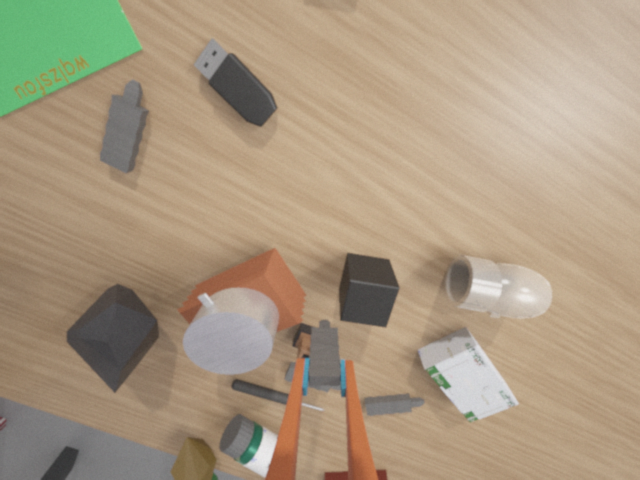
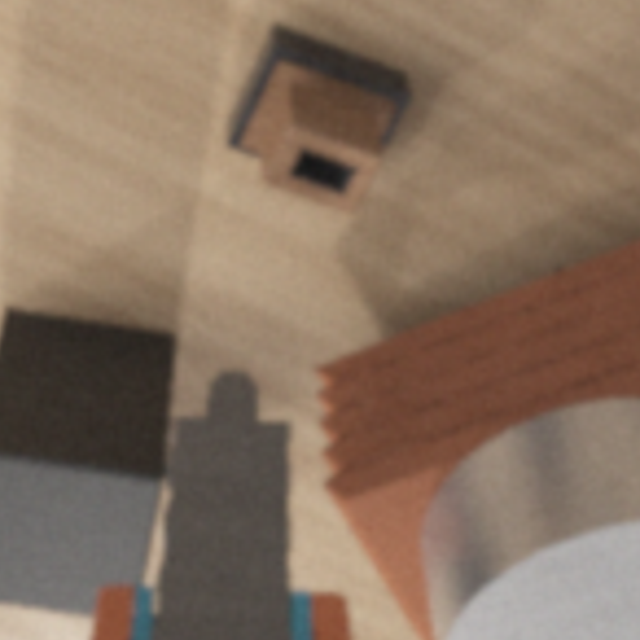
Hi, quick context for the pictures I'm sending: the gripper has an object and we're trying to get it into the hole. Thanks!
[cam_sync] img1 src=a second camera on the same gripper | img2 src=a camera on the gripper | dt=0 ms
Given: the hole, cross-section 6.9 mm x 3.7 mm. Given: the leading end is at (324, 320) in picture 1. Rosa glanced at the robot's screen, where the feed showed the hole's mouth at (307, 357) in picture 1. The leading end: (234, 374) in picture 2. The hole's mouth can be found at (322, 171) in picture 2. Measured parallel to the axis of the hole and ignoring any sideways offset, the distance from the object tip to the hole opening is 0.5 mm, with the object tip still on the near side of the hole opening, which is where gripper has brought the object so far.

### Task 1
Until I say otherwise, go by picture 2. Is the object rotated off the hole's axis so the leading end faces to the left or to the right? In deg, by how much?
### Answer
Right, 1 degree
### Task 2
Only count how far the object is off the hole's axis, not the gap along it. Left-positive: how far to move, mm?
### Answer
-11.9 mm
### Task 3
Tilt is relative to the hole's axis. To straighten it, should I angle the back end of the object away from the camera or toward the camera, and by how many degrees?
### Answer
Toward the camera, 6 degrees
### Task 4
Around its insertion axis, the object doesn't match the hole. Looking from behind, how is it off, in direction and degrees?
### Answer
Counter-clockwise by 21°
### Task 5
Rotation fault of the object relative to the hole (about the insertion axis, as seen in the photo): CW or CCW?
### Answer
CCW
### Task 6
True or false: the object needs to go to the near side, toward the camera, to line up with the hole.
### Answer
True
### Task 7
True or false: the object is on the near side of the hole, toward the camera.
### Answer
False
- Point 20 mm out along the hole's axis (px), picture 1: (305, 385)
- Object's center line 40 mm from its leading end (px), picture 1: (324, 373)
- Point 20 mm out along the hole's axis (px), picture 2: (332, 266)
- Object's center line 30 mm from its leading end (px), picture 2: (225, 570)
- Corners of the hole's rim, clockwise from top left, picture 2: (303, 149), (355, 169), (342, 193), (290, 174)
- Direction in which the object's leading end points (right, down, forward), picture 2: [0.06, -0.52, 0.85]
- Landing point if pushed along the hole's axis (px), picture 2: (234, 372)
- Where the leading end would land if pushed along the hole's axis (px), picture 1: (324, 320)
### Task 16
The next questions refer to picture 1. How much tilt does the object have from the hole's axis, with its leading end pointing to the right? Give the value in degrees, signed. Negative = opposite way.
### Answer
-1
